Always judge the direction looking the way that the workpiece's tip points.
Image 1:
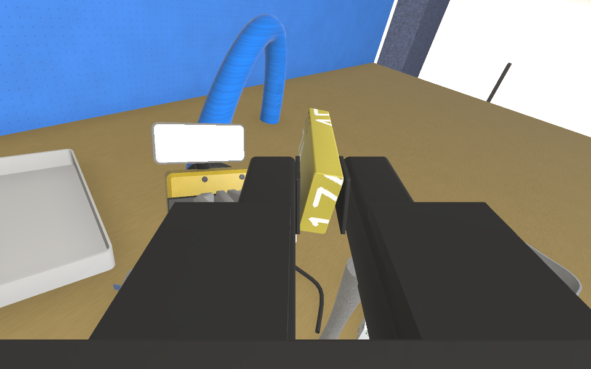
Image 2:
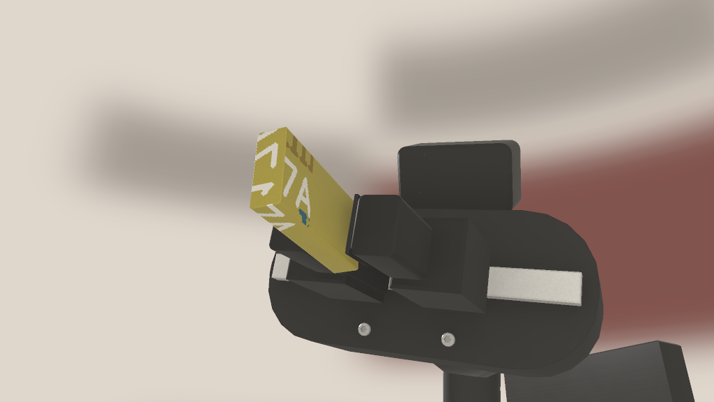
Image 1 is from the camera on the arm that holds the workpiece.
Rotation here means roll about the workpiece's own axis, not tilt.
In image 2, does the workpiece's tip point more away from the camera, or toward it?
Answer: Toward
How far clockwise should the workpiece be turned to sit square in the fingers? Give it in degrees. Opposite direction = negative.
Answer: -11.4
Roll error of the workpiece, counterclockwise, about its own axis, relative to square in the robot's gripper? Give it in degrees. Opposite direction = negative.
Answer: -11.4
